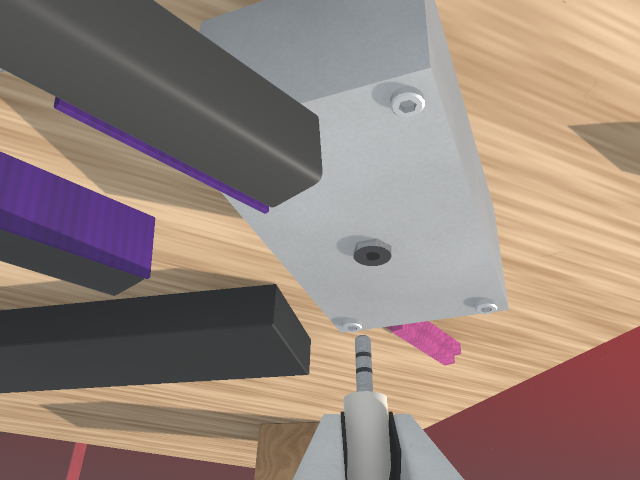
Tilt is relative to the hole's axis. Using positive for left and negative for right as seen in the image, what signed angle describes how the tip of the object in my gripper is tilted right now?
2°
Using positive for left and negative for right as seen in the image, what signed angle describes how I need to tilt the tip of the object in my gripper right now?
-2°
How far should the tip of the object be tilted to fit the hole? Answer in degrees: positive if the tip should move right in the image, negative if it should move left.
+2°
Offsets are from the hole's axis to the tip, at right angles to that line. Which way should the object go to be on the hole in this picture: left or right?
right
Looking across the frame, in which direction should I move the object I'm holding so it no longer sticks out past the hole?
To the right.
